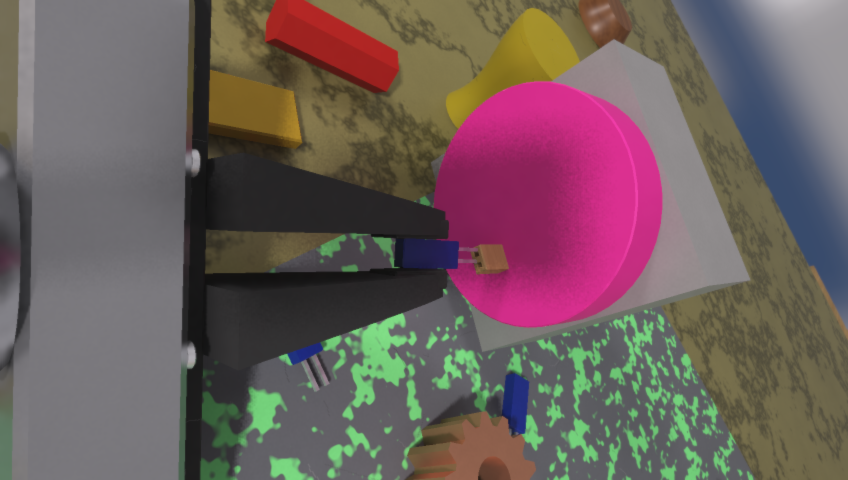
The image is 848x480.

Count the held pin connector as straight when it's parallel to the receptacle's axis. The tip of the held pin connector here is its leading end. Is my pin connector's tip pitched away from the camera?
No.

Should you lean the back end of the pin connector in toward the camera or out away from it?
toward

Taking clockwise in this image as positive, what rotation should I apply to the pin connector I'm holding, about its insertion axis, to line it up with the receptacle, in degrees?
-23°

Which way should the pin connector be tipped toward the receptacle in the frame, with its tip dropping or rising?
rising

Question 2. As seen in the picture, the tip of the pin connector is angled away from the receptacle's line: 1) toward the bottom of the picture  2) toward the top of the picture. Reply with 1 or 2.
1

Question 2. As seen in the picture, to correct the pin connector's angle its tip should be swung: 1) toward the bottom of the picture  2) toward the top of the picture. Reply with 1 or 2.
2

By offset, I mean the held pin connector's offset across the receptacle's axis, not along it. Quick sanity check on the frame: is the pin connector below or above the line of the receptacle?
Above

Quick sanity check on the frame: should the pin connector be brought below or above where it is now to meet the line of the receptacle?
Below

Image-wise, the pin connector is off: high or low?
High
